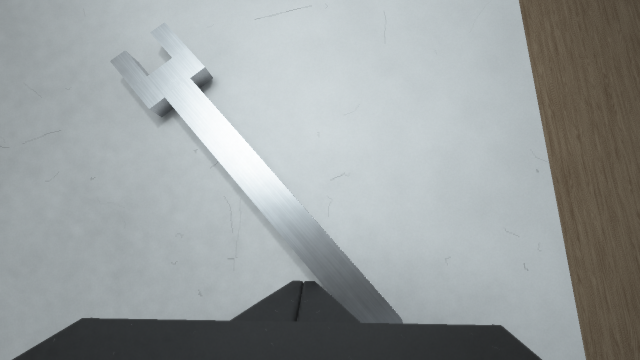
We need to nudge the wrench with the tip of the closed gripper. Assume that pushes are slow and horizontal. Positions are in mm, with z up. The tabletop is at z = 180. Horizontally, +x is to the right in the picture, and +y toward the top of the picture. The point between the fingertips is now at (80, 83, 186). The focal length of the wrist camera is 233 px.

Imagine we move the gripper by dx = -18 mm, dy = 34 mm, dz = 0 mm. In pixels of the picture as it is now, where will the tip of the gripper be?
(271, 222)

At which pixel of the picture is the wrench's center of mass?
(241, 160)

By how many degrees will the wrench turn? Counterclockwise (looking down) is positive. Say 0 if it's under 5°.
0
